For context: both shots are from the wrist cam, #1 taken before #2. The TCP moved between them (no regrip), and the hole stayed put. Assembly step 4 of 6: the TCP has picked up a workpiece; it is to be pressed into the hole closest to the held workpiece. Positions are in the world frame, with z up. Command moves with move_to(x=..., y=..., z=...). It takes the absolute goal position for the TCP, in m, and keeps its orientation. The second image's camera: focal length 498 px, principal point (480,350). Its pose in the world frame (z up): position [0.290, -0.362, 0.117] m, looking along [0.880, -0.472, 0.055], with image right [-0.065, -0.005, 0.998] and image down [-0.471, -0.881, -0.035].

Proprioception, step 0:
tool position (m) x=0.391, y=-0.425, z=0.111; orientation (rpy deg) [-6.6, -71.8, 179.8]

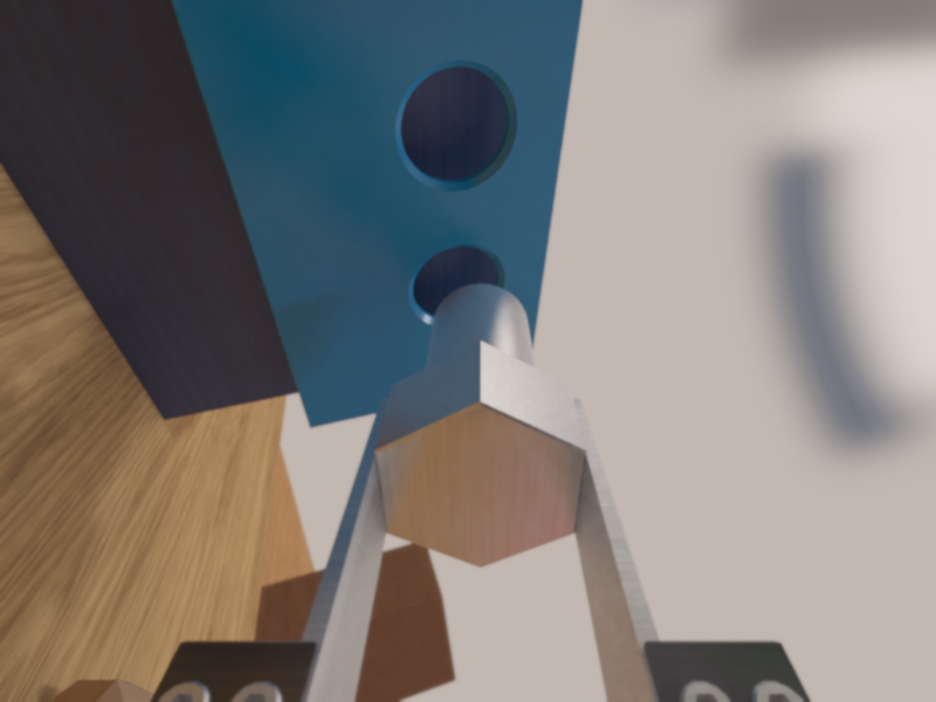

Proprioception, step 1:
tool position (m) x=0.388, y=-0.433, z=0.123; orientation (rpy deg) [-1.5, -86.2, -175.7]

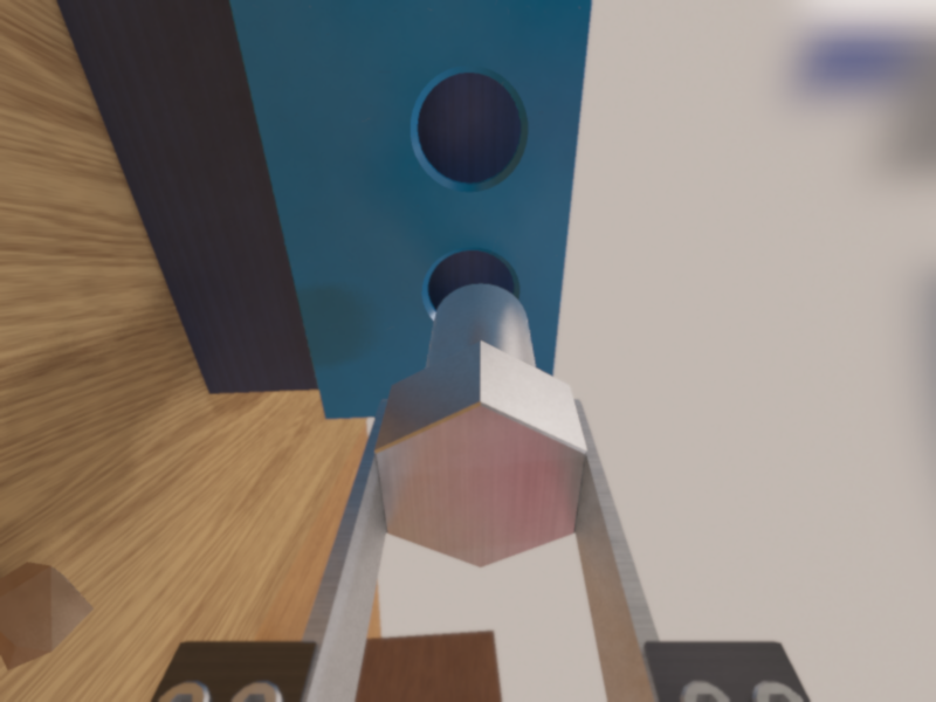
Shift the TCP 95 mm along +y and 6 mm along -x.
move_to(x=0.382, y=-0.338, z=0.123)
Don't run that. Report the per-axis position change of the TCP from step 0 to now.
x=-0.003, y=-0.008, z=0.012
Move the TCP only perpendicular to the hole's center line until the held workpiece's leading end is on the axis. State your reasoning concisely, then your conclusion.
Now at x=0.388, y=-0.433, z=0.123
Move by x=0.000, y=0.002, z=-0.002
x: 0.388 + 0.000 = 0.388
y: -0.433 + 0.002 = -0.431
z: 0.123 - 0.002 = 0.121
=> move_to(x=0.388, y=-0.431, z=0.121)
